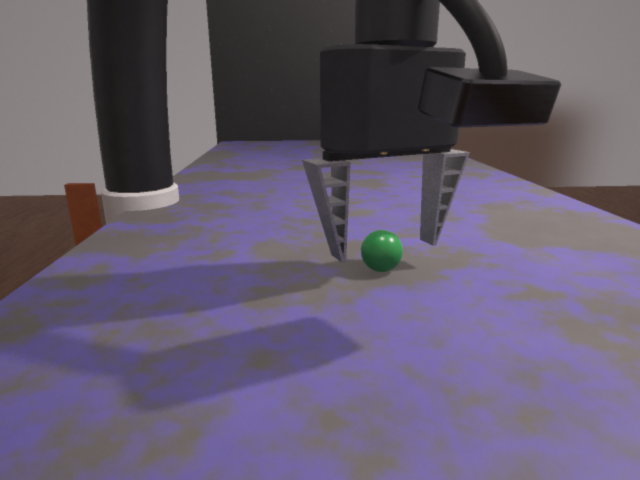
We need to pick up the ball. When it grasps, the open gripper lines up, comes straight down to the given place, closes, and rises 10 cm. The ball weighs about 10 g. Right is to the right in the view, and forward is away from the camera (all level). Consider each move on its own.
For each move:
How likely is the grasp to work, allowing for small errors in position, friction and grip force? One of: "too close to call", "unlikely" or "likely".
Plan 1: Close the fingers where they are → likely
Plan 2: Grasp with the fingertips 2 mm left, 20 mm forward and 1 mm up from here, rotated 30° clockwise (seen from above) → too close to call
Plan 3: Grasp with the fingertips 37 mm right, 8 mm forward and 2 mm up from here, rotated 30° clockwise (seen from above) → unlikely
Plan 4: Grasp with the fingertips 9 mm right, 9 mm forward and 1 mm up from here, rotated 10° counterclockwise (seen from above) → likely
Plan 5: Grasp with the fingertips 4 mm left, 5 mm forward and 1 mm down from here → likely
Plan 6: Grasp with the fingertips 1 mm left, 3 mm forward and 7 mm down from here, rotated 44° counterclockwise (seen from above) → likely
